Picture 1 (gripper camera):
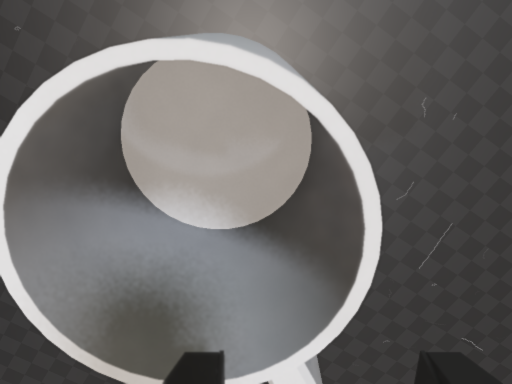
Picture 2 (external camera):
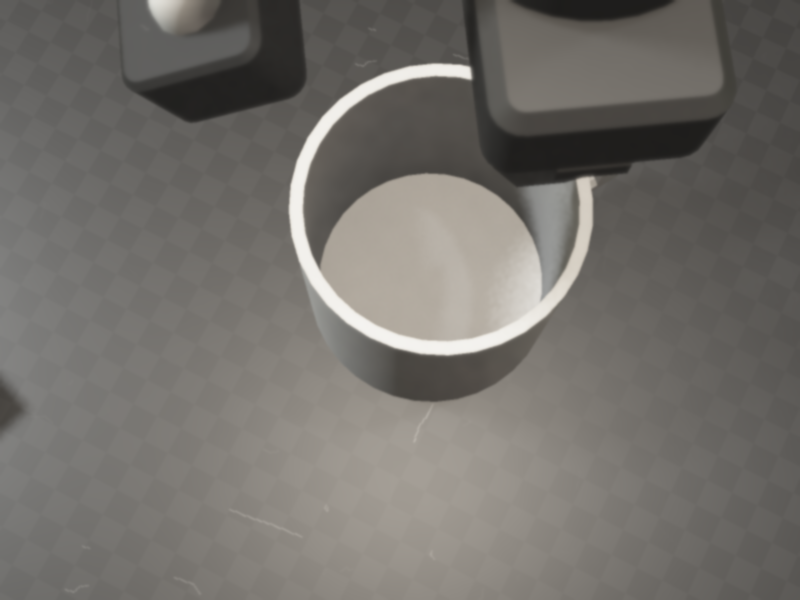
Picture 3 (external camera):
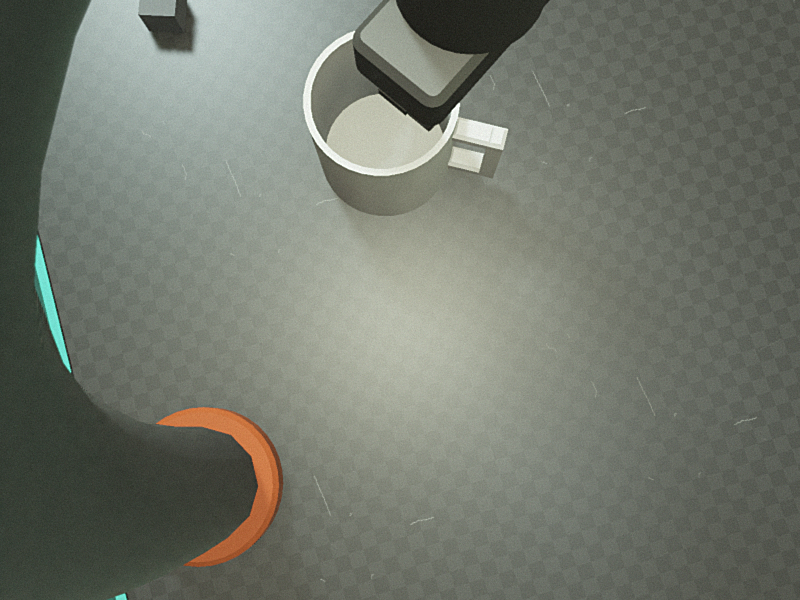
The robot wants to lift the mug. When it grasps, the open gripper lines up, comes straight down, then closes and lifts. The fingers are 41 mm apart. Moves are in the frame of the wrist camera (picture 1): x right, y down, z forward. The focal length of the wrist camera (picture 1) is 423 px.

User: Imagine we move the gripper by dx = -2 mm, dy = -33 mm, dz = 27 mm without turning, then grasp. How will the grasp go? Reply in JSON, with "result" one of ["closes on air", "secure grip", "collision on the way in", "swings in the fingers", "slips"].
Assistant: {"result": "secure grip"}

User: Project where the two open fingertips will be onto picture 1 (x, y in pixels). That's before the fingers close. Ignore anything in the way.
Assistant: (225, 212) and (373, 213)

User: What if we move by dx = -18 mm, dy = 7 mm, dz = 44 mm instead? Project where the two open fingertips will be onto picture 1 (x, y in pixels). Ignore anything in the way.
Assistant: (179, 336) and (308, 336)

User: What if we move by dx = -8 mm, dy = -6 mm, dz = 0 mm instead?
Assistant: (185, 343) and (376, 343)

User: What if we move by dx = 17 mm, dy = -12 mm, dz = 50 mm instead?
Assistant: (287, 271) and (410, 272)
